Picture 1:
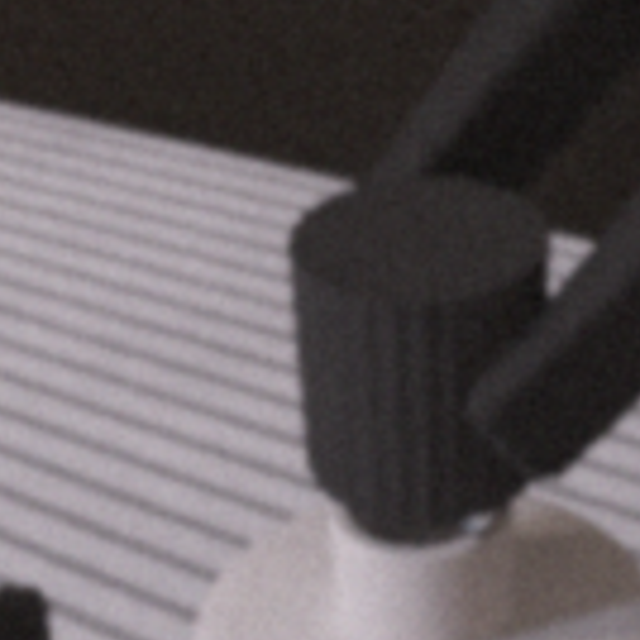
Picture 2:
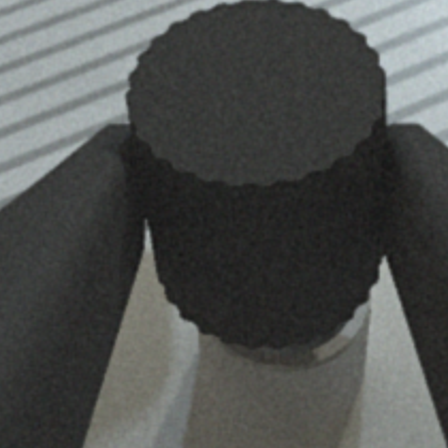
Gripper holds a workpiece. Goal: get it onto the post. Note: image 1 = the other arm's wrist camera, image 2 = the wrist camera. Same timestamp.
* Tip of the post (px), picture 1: (420, 500)
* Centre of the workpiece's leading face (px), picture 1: (425, 450)
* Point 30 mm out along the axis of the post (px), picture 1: (406, 275)
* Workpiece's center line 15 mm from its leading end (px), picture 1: (422, 340)
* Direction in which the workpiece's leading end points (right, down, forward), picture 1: [0.04, 0.82, 0.58]
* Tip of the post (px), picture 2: (283, 290)
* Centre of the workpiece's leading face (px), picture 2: (268, 248)
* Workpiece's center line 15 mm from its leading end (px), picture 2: (262, 166)
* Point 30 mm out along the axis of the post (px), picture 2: (285, 125)
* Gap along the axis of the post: 8.3 mm
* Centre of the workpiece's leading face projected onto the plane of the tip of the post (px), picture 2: (268, 289)
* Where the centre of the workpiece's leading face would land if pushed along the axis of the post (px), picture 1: (428, 508)
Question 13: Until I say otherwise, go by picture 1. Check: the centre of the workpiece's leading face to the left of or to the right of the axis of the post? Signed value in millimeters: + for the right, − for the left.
+0.9
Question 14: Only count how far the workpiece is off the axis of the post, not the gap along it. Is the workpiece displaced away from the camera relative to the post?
No
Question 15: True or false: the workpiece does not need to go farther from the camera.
False
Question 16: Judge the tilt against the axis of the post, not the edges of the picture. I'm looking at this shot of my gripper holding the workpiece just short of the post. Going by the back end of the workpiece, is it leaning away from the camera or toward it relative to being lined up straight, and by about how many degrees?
Toward the camera, 2°
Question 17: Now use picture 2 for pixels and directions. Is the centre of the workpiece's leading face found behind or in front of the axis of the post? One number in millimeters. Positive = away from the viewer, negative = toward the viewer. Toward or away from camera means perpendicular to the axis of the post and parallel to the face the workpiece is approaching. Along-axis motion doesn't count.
+0.1
